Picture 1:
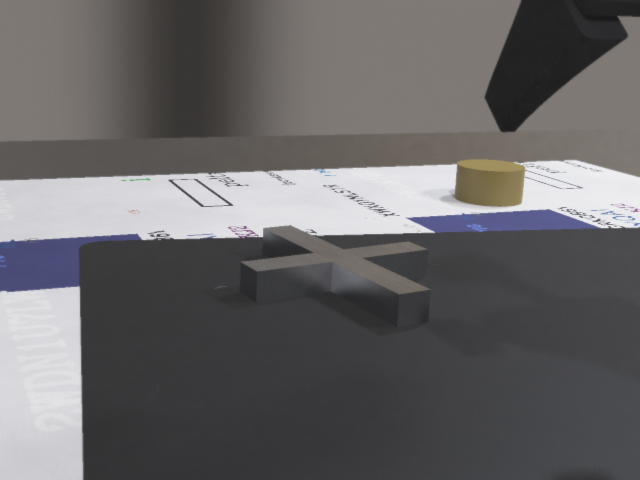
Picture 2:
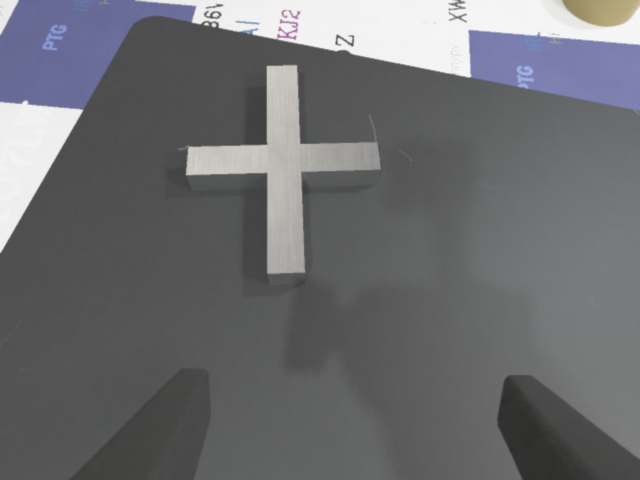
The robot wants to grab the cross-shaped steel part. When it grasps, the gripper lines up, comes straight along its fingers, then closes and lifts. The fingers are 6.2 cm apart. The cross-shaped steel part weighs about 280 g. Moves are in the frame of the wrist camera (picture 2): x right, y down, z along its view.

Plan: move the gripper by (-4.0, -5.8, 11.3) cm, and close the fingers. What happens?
It's held firmly, and lifts cleanly.

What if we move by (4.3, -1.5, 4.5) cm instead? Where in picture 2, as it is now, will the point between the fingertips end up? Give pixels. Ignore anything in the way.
(484, 300)

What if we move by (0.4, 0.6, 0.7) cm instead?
(370, 415)

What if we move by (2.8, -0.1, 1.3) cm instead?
(469, 374)
